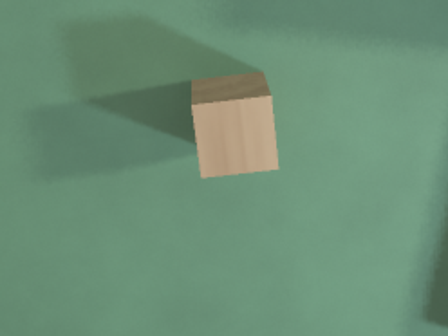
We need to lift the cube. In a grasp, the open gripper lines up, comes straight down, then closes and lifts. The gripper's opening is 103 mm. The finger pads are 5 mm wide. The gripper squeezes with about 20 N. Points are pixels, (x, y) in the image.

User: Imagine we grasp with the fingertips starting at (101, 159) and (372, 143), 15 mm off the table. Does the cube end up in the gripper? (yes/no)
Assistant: yes
